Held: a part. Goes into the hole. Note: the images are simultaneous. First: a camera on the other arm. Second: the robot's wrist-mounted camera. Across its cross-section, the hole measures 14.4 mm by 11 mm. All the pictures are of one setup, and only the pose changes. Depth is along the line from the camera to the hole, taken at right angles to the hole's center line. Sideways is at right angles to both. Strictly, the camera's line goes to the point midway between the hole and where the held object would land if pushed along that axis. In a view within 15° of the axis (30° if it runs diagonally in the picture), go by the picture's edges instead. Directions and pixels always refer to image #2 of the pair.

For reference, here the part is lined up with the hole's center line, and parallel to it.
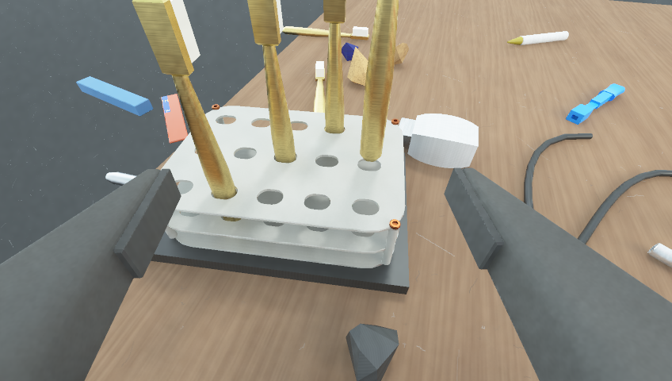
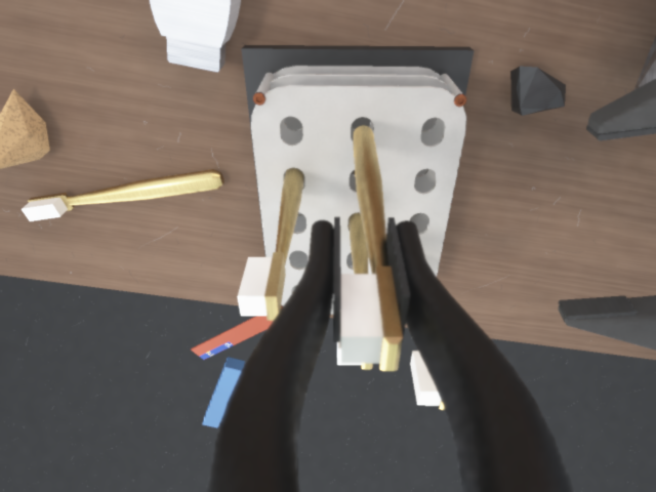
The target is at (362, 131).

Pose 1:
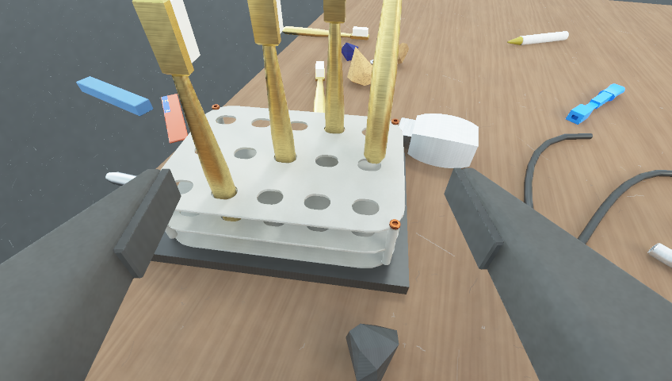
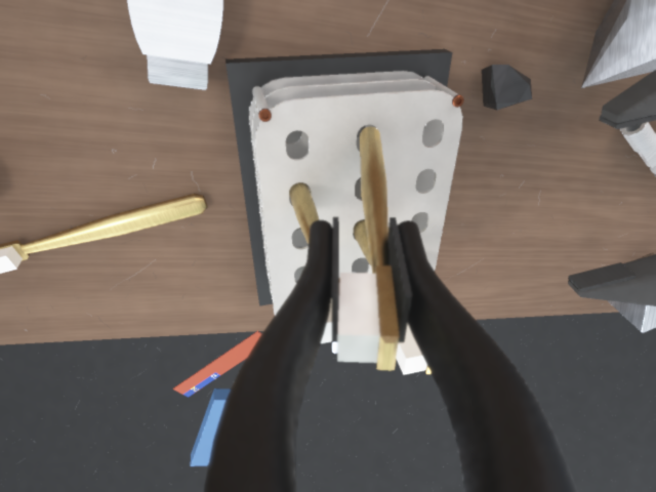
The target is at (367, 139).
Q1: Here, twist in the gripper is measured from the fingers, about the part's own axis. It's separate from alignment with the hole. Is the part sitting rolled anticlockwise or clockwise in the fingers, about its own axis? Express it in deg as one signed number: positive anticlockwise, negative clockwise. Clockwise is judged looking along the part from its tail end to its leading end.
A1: 0
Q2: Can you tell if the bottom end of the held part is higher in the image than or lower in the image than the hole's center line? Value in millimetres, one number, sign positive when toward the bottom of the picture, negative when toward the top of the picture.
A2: -2.4
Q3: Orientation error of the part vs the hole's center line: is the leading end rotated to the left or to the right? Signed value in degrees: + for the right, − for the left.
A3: 16

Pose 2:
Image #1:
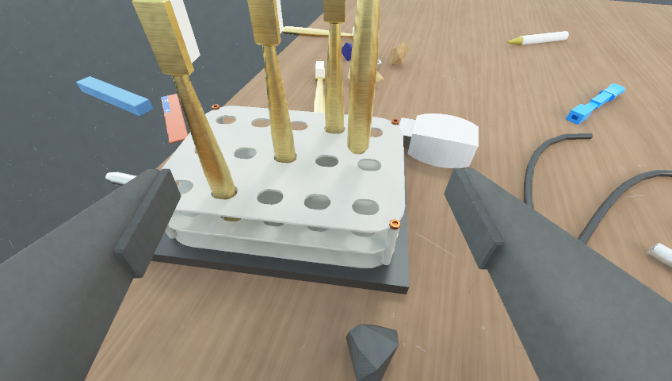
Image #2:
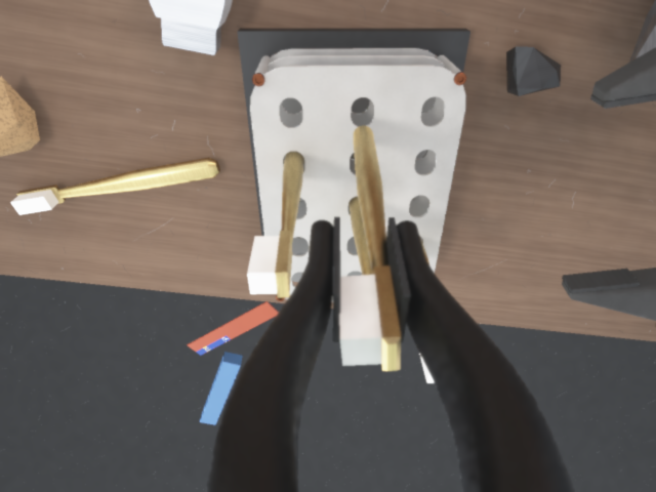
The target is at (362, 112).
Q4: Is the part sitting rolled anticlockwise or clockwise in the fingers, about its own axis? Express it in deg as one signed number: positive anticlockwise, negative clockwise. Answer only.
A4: 5
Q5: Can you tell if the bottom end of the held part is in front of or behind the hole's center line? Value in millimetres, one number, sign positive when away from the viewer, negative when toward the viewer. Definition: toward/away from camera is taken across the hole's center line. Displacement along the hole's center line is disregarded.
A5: 7.3
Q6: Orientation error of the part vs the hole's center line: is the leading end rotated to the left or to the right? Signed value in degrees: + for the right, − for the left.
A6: 2

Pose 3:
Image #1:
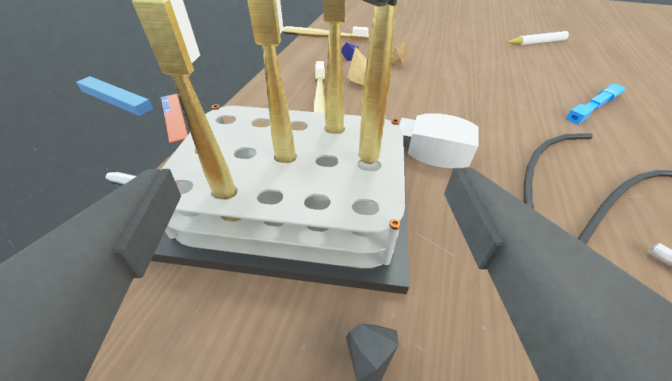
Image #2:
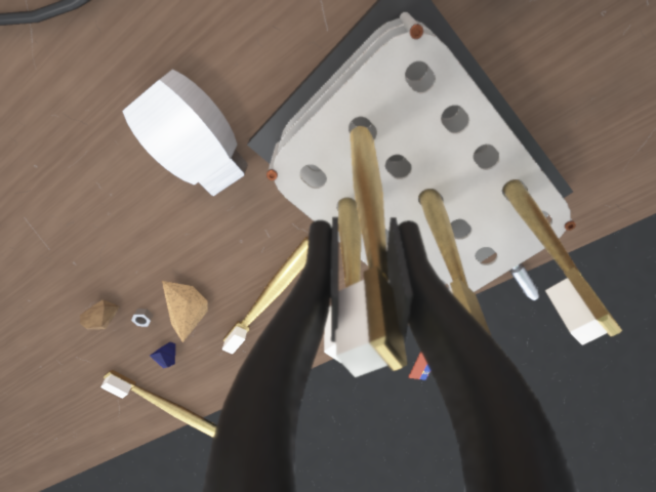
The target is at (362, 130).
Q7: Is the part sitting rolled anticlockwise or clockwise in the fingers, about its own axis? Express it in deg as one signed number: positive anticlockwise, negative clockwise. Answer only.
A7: 32
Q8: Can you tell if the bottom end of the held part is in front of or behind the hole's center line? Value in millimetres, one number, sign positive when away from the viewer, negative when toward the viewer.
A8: 1.7
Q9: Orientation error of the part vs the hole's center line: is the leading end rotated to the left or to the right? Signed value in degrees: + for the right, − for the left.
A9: 0
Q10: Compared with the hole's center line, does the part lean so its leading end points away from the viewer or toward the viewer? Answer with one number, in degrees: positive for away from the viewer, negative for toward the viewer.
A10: 0

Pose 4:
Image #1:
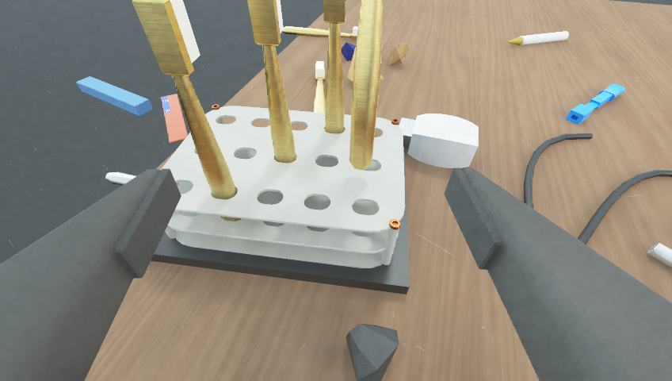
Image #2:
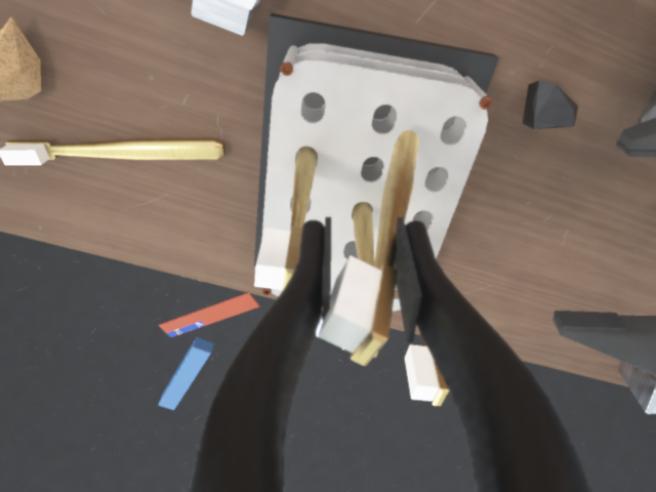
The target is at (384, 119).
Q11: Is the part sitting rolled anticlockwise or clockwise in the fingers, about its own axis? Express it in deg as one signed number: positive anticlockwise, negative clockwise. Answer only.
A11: -23
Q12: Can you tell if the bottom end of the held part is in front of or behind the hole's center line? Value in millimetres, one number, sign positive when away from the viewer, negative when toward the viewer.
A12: 10.1
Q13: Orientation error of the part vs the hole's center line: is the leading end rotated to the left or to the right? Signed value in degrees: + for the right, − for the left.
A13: 10
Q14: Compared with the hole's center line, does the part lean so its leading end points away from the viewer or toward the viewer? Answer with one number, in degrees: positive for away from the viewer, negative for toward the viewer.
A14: 5
